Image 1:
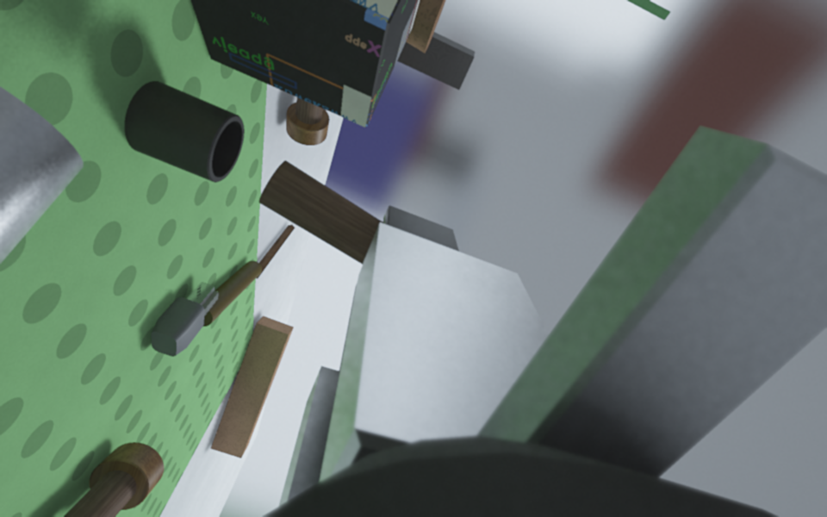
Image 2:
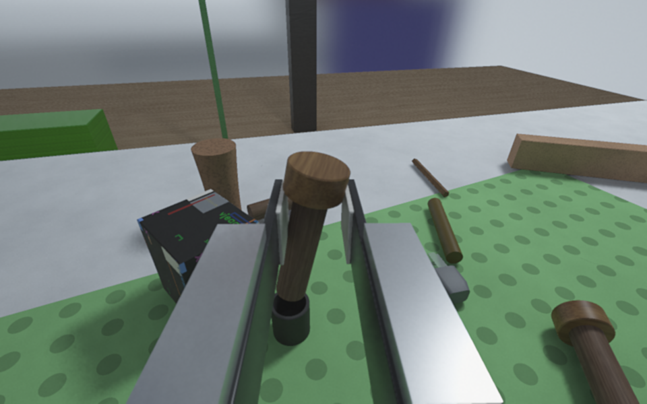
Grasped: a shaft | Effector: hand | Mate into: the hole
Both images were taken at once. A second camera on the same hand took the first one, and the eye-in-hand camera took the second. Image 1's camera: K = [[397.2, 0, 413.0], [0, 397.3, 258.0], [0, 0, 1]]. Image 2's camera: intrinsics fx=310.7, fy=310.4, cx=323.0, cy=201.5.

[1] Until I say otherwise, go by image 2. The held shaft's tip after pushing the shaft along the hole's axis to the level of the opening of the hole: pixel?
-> (292, 310)
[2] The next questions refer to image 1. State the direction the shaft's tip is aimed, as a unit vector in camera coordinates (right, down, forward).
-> [-0.83, -0.51, -0.23]
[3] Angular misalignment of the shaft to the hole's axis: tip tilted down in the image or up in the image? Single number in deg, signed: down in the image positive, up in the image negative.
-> -10
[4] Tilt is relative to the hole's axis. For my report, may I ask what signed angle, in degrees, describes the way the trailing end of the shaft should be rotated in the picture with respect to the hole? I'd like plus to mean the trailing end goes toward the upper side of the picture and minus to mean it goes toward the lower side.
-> +10°
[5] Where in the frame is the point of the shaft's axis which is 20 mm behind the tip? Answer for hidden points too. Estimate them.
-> (332, 218)
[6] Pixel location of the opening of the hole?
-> (227, 149)
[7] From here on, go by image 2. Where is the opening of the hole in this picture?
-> (289, 302)
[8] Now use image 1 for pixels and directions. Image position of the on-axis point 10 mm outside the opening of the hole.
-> (260, 163)
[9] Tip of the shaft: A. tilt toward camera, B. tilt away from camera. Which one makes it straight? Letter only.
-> B
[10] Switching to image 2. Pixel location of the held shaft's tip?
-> (291, 289)
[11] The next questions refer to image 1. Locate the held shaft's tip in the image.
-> (272, 181)
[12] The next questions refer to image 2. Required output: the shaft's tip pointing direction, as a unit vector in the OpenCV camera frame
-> [-0.21, 0.84, 0.51]
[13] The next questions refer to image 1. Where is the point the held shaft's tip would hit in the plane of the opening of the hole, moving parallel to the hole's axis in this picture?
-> (217, 159)
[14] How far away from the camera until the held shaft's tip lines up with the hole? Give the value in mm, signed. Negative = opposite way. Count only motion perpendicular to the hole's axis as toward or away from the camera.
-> 4
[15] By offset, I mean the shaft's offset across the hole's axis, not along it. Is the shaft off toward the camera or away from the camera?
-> toward the camera
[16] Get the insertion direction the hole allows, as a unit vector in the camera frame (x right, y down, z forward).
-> [-0.92, -0.37, -0.12]
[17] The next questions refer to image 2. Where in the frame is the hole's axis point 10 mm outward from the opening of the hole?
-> (288, 289)
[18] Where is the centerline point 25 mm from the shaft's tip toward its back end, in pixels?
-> (299, 250)
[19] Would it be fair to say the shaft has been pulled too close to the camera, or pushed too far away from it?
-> pulled
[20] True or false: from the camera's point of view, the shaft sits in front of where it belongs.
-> True
